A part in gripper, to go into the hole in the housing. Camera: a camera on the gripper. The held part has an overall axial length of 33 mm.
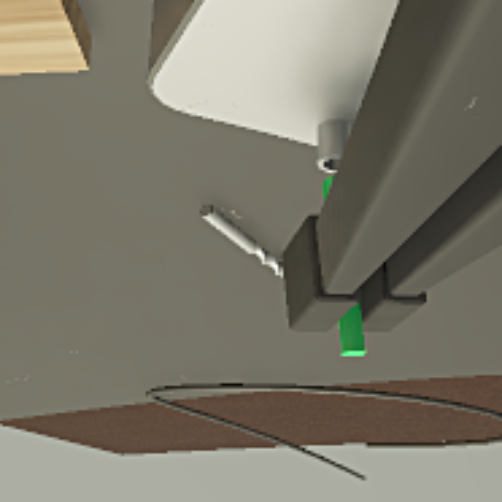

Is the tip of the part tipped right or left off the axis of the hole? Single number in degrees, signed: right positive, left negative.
-8

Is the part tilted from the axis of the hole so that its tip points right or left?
Left
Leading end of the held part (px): (332, 177)
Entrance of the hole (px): (336, 165)
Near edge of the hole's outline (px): (337, 159)
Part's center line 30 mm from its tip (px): (351, 334)
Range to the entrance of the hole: 18.2 cm
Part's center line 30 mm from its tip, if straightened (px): (327, 332)
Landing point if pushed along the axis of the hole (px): (332, 165)
